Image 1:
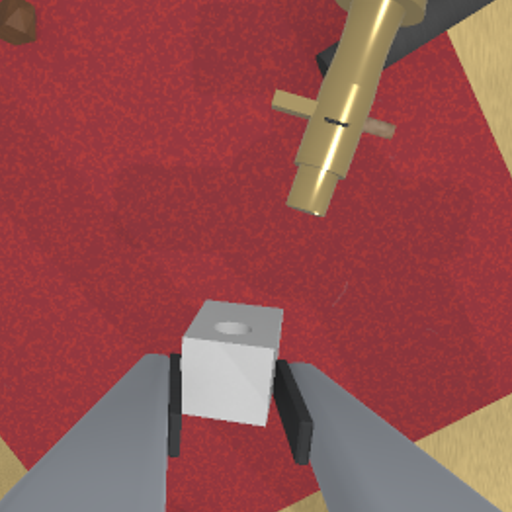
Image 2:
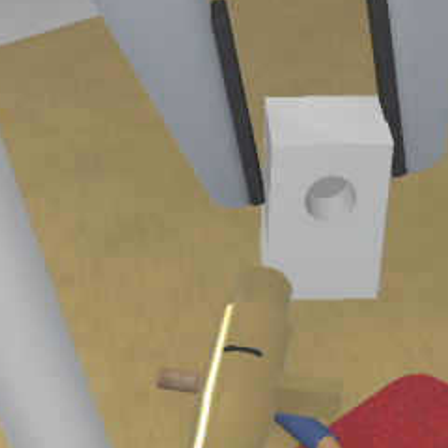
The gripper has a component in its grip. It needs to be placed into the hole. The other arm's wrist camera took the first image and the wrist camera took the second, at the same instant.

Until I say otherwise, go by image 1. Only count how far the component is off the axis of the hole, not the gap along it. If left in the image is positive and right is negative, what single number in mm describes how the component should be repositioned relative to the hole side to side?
+11.2 mm

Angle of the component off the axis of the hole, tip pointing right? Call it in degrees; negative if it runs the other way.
-14

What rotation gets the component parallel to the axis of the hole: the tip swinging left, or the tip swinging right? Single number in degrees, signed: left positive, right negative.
-14

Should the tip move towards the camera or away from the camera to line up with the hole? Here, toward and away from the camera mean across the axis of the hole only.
Away

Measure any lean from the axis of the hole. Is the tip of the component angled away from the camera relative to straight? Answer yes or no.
no
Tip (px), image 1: x=304, y=211
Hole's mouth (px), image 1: x=232, y=328
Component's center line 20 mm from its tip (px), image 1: x=343, y=103
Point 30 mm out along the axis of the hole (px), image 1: x=246, y=175
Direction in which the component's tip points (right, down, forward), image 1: [-0.31, 0.94, 0.15]
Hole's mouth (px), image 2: x=330, y=199
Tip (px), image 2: x=264, y=285
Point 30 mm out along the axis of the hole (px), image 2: x=355, y=314
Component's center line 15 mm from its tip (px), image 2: x=243, y=372
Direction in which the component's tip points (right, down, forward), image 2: [0.19, -0.79, 0.59]
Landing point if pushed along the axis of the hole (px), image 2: x=254, y=194
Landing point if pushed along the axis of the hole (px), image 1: x=289, y=336
